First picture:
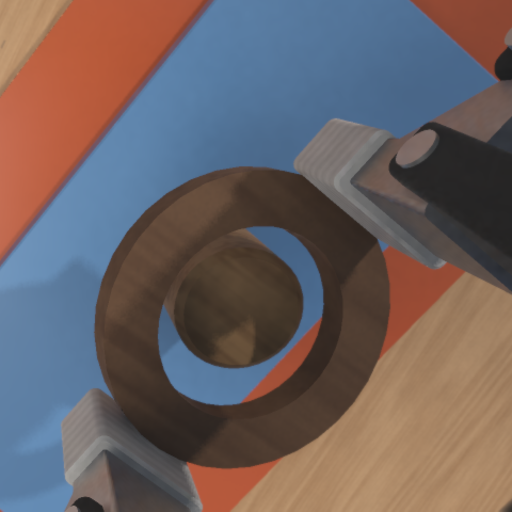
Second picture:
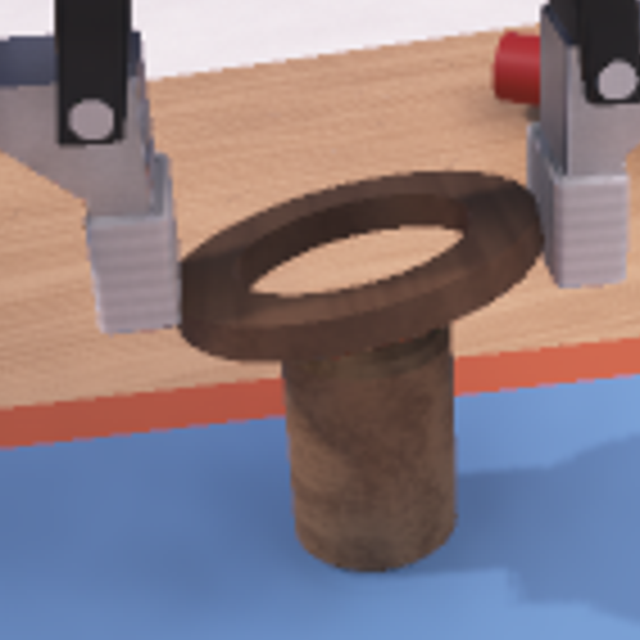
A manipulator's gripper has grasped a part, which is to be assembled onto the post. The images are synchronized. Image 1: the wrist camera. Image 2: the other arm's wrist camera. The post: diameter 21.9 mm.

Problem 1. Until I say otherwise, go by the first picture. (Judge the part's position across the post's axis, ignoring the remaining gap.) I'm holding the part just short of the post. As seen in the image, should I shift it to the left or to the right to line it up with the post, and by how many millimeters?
To the right, 3.9 mm

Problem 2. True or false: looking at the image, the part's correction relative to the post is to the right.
True

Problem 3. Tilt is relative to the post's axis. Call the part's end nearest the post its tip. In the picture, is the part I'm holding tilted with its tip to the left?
Yes

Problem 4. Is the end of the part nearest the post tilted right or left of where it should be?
left

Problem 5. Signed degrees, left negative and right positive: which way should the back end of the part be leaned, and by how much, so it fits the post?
-12°

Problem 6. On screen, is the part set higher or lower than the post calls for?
higher

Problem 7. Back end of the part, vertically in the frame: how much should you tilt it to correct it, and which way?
3°, down

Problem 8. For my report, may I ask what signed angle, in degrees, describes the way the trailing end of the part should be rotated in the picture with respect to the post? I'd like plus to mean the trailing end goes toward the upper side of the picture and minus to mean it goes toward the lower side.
-3°

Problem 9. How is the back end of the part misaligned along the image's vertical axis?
Tilted up
